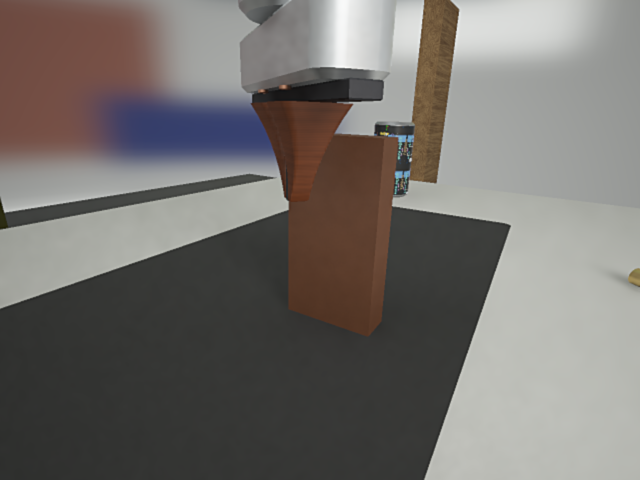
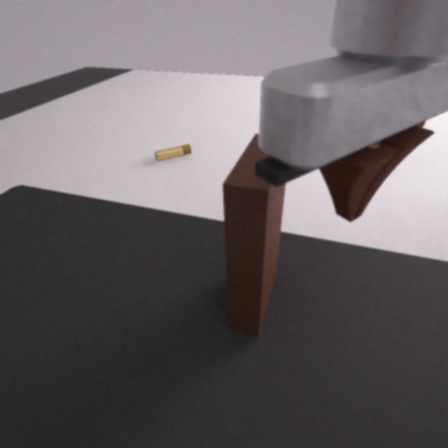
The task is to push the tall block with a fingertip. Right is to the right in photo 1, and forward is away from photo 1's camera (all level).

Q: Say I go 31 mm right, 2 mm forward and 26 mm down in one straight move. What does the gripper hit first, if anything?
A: The tall block
